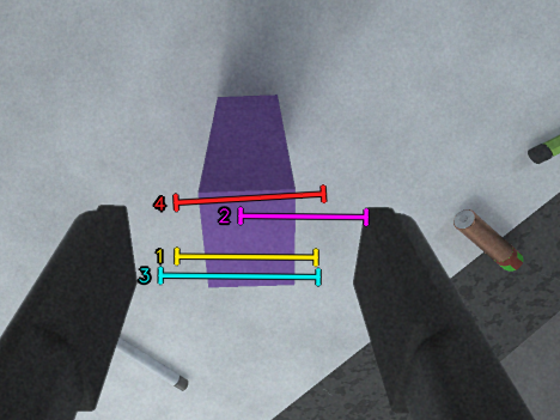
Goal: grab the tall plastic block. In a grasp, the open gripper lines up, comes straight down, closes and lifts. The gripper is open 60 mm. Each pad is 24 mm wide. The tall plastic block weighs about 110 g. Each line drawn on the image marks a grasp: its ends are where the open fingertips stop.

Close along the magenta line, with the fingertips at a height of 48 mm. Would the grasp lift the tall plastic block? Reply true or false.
false
